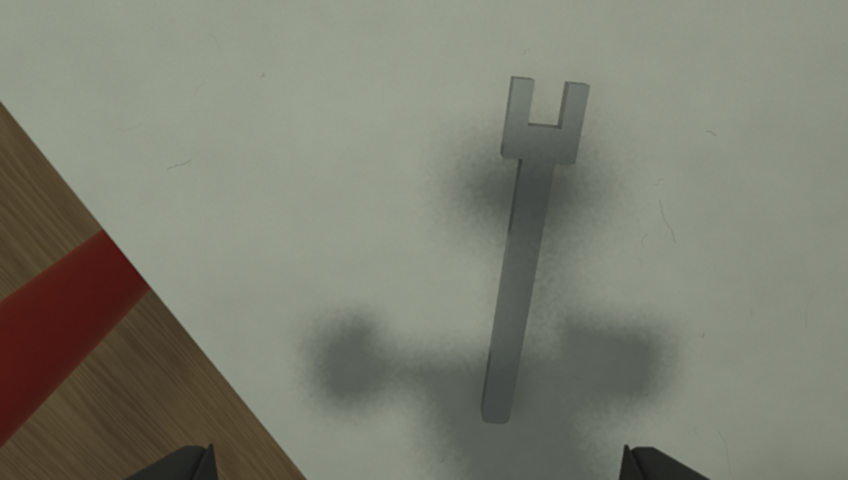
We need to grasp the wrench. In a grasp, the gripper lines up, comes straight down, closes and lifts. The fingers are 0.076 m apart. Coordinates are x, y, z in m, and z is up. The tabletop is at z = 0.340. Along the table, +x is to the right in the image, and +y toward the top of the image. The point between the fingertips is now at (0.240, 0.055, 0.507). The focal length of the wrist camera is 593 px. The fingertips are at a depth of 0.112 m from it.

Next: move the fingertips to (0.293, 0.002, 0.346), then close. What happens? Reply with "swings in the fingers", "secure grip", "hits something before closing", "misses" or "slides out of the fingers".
secure grip

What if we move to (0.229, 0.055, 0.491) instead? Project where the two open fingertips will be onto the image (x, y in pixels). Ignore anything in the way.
(188, 417) and (545, 418)

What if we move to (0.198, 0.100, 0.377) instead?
(200, 110) and (409, 111)

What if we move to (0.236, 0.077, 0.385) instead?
(304, 177) and (511, 178)
